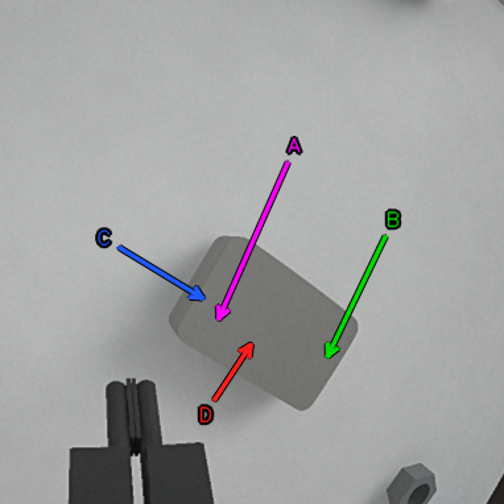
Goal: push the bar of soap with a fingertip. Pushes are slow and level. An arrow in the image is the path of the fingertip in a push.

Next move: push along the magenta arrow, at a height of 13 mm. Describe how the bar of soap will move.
It slides, and turns counterclockwise by about 50° (seen from above).
